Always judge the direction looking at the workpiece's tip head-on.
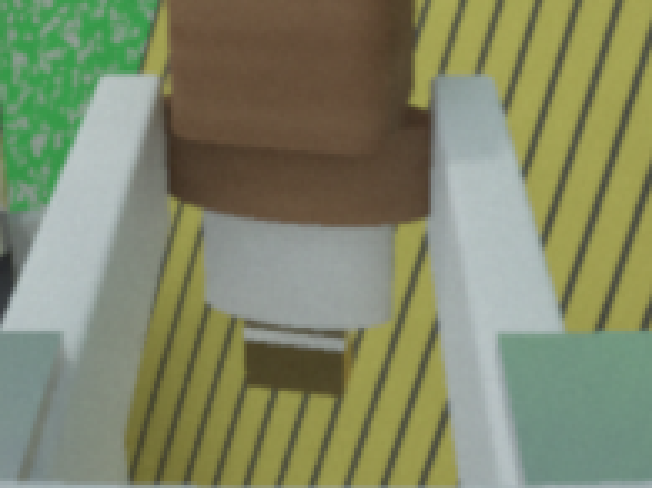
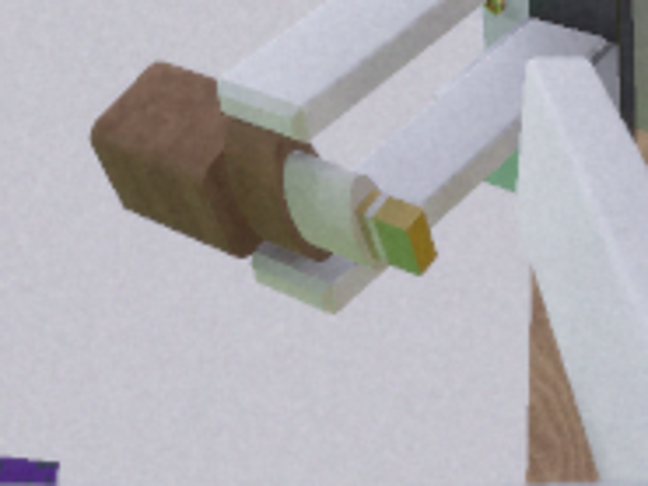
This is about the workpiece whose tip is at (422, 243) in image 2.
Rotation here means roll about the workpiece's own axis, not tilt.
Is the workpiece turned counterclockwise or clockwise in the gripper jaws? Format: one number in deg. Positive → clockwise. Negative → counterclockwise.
-12.5
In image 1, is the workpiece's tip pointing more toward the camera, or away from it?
away
